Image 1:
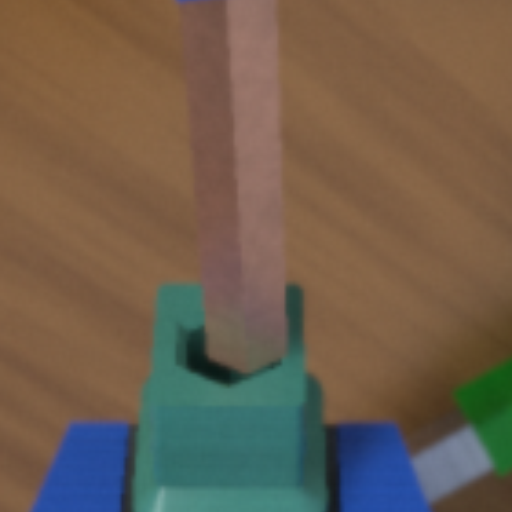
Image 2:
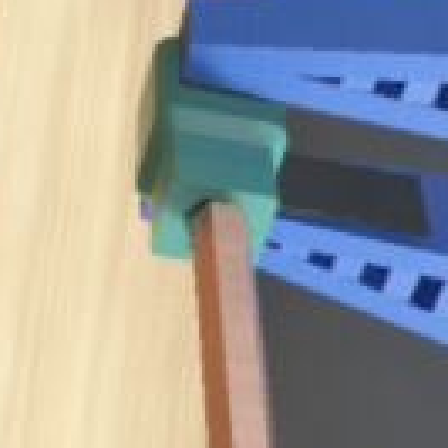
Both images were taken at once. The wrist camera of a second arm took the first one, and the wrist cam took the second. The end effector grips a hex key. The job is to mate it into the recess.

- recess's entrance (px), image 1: (228, 342)
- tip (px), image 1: (247, 342)
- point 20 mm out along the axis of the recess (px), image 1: (223, 93)
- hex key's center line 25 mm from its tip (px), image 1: (230, 29)
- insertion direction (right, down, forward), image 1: [0.00, 0.78, 0.63]
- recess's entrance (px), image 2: (213, 227)
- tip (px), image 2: (219, 220)
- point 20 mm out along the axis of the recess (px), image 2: (221, 379)
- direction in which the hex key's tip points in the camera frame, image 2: [-0.05, -0.66, 0.75]
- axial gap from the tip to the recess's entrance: 0.3 mm
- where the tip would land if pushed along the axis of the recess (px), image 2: (219, 218)
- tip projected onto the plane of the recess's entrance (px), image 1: (247, 345)
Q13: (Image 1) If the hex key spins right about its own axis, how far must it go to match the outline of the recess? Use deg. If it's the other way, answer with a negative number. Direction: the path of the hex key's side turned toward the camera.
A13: -1
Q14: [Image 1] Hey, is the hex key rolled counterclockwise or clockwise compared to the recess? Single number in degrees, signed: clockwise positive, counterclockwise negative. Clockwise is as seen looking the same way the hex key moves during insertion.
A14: -1
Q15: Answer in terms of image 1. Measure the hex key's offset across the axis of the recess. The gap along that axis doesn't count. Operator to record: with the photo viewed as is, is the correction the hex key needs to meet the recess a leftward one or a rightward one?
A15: Leftward
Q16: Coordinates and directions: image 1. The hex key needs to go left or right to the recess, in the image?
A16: Left
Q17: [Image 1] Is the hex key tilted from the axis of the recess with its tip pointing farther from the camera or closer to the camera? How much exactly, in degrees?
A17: farther, 2°
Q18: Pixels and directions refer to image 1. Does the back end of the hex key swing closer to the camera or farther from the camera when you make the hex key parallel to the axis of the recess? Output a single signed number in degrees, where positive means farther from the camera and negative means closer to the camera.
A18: 2
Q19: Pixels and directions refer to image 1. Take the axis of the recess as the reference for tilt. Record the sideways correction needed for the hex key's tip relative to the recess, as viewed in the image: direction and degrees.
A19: Left, 2°
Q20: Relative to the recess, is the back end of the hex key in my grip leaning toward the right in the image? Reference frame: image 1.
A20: No
